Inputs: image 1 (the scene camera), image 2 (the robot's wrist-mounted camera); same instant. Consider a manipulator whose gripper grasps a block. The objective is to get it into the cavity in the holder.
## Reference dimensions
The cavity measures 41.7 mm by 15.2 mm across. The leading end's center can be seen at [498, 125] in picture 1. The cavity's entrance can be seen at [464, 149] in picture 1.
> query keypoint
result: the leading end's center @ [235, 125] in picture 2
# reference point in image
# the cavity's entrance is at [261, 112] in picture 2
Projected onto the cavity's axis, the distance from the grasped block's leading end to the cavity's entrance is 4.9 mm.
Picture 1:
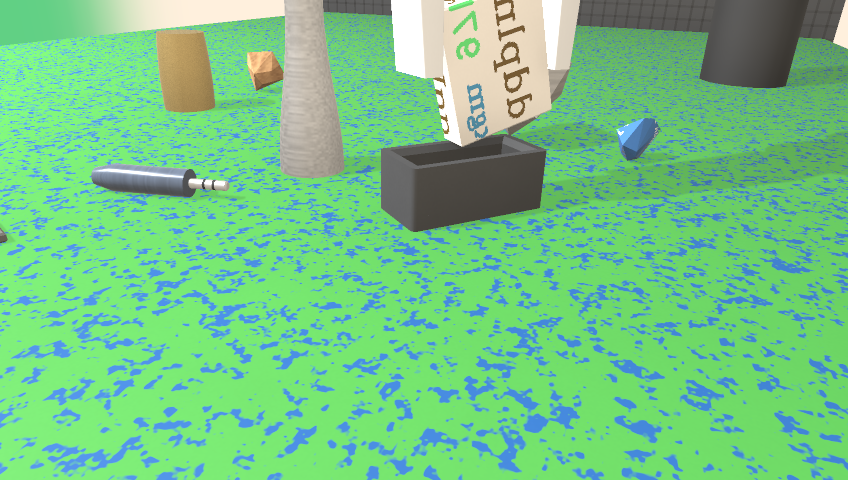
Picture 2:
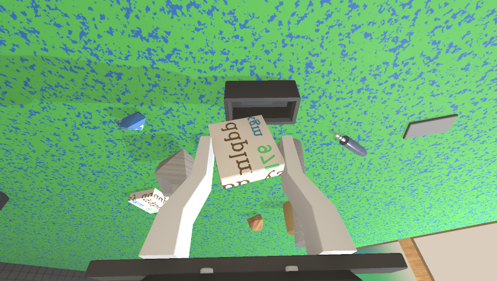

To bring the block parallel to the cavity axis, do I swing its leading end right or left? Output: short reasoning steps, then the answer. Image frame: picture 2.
Leading end at [235, 125]
30 mm back along its center line: [247, 157]
If it were straight, that would be at [234, 159]
The difference has a component of 12.4 px right
At about 1.63 px/mm, that's 12.4 / 1.63 = 7.6 mm
Its back end leans asin(7.6 / 30) = 15° that way, so its leading end points left
=> right
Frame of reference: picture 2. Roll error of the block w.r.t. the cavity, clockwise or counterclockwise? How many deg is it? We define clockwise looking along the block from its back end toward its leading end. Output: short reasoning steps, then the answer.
Across its leading end, its midline runs from [209, 129] to [260, 120]
Matched to the cavity, that would run from [209, 130] to [260, 120]
So it's rolled about 1° clockwise
=> 1° clockwise
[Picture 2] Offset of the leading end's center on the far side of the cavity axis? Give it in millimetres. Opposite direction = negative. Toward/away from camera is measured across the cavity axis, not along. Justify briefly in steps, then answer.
Picture 2: leading end at [235, 125], cavity at [261, 112]
Picture 1: leading end at [498, 125], cavity at [464, 149]
Let g be the gap along the axis, d the offset away from picture 2's camera, and s the offset to the right in picture 2
s ≈ -18.7 mm
In picture 2 it looks 7.0 mm out along the axis: 0.66 g + 0.75 d + 0.07 s = 7.0
In picture 1 it looks 9.1 mm out along the axis: 0.96 g + 0.22 d - 0.15 s = 9.1
Solving: g = 5.0 mm, d = 6.6 mm
=> 6.6
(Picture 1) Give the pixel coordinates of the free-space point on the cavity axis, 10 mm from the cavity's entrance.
[466, 119]
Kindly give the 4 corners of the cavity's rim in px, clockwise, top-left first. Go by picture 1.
[398, 150], [502, 137], [528, 148], [420, 163]
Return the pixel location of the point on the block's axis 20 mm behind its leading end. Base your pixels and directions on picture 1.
[490, 69]
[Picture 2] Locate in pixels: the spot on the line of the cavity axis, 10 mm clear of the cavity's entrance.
[262, 122]
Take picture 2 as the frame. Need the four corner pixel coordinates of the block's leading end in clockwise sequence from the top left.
[208, 124], [260, 115], [259, 125], [210, 134]
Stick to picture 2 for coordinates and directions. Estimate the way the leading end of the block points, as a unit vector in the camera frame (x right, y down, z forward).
[-0.28, -0.72, 0.64]
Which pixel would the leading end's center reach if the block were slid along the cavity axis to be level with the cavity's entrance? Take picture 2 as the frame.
[235, 120]
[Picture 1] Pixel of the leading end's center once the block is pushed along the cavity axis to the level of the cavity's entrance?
[497, 138]
